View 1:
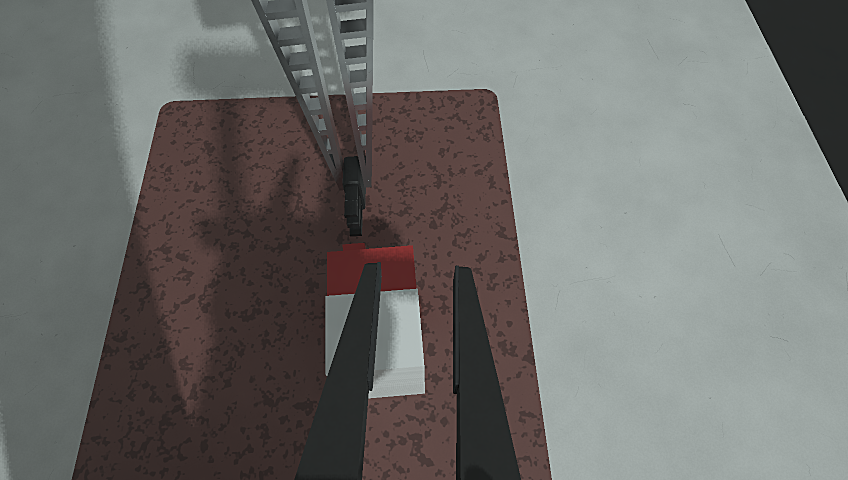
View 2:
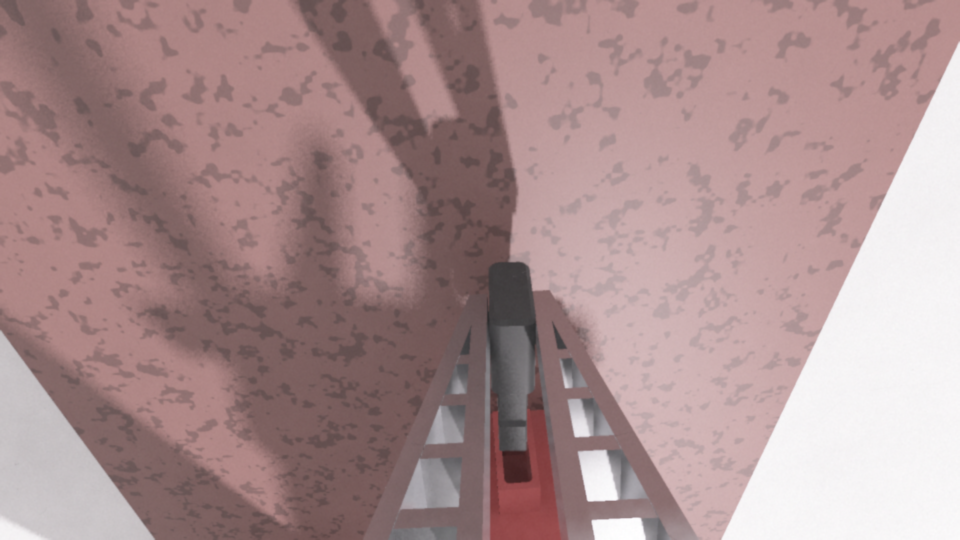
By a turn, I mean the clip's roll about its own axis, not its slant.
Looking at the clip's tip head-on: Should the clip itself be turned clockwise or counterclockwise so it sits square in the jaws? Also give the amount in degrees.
0°
